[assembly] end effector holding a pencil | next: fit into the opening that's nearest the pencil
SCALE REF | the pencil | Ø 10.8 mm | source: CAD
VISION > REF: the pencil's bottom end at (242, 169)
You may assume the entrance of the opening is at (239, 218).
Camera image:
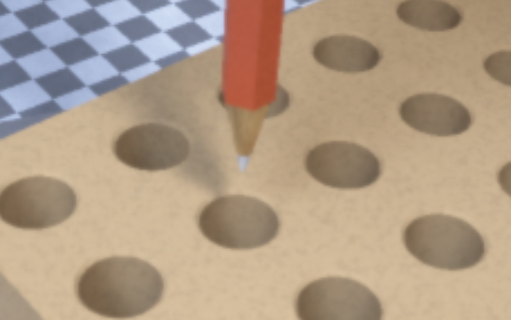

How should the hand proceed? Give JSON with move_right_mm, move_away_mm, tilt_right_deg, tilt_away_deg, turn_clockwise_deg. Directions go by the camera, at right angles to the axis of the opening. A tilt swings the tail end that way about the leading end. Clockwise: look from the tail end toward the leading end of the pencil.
{"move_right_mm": 0.0, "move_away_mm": 0.0, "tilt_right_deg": 0, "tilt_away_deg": 0, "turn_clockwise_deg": 0}
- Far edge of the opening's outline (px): (241, 191)
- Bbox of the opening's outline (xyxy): [199, 191, 279, 246]
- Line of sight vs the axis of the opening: 46.6 degrees
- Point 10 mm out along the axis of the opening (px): (241, 182)
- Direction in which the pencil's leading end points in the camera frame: [-0.04, 0.66, 0.75]
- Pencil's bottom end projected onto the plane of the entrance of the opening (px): (239, 218)
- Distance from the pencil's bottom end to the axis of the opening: 0.0 mm
